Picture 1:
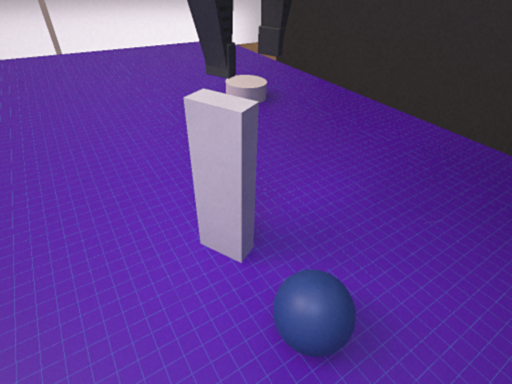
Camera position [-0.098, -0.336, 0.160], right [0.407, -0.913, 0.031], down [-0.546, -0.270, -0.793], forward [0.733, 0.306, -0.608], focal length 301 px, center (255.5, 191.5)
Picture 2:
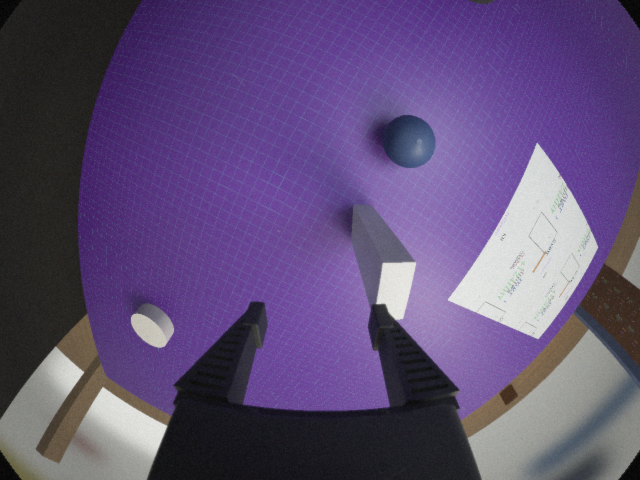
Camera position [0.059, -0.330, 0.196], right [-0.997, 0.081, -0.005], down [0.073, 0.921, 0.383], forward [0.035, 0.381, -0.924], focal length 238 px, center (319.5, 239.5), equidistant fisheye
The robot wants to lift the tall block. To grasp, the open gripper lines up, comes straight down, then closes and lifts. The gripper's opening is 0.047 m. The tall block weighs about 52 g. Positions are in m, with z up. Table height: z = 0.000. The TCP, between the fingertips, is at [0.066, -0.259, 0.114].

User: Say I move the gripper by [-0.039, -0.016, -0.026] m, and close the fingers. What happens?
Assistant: It's held firmly, and lifts cleanly.

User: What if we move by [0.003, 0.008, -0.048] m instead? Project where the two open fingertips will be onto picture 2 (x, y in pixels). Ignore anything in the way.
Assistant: [278, 276] and [351, 277]

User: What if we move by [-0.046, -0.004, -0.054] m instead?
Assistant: [353, 250] and [421, 250]

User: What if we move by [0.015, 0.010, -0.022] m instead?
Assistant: [252, 303] and [335, 306]

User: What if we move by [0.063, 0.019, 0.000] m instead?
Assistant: [173, 336] and [247, 347]
